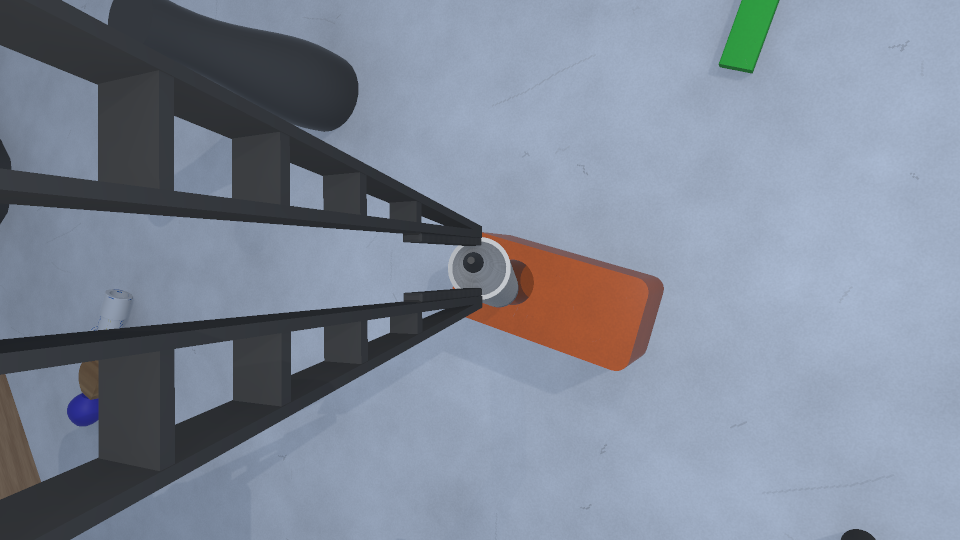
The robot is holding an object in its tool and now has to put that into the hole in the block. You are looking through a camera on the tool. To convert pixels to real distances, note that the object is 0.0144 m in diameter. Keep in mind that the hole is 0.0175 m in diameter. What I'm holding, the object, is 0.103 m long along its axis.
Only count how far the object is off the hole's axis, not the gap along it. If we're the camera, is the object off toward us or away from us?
away from us
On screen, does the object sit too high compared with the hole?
No
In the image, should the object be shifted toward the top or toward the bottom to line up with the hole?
Toward the top
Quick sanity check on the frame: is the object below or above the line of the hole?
Below
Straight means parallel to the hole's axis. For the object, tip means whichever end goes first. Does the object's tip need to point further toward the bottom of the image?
No
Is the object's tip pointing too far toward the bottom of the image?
Yes
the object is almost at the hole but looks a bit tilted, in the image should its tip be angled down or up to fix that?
its tip should be angled up.
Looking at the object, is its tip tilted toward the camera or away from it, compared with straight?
away
